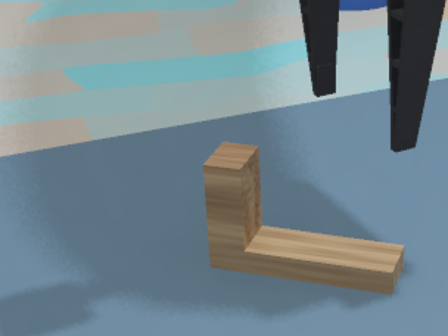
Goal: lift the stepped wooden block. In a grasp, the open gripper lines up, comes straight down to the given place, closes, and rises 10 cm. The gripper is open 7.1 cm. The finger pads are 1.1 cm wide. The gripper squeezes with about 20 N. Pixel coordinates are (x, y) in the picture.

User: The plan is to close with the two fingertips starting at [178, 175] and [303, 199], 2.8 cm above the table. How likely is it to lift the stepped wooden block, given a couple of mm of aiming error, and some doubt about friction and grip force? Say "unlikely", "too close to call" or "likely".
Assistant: unlikely
